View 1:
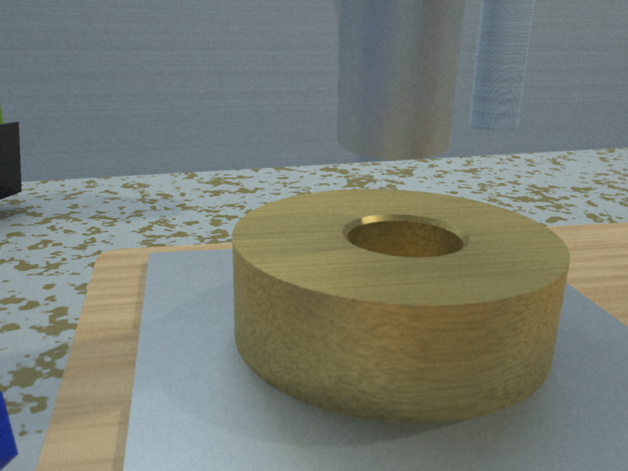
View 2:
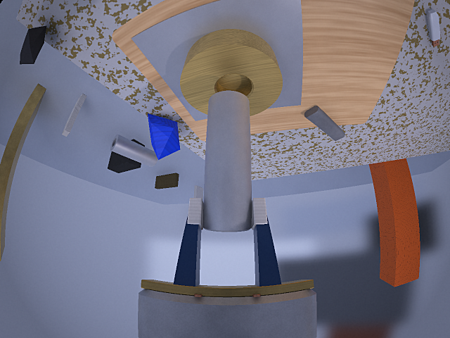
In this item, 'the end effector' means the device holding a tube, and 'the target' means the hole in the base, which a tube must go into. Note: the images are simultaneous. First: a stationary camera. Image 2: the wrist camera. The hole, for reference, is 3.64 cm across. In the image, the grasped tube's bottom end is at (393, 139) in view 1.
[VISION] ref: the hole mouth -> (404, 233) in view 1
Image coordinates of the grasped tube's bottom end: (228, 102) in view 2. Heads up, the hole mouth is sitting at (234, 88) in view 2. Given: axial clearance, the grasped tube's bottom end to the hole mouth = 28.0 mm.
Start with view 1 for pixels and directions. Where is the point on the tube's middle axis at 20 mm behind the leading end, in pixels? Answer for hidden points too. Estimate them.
(397, 75)
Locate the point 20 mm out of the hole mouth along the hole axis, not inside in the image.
(409, 171)
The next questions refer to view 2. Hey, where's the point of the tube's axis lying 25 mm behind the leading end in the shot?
(228, 128)
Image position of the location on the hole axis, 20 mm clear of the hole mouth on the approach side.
(234, 102)
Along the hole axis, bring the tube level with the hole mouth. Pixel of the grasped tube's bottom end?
(228, 82)
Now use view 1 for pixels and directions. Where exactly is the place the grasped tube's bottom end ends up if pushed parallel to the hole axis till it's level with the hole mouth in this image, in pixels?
(387, 224)
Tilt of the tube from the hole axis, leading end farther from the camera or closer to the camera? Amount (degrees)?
8 degrees farther
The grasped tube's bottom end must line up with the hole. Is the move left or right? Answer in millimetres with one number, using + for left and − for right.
-5.8
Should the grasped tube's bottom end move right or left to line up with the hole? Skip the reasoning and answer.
right
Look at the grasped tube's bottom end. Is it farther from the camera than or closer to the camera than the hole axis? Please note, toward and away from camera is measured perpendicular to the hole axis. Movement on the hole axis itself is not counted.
farther
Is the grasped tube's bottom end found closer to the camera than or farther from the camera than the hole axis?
farther
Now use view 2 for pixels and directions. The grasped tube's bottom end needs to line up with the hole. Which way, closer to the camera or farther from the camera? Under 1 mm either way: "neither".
farther
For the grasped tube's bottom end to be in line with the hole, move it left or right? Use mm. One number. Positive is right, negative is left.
+5.1
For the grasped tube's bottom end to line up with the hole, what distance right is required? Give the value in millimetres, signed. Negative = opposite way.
+5.1
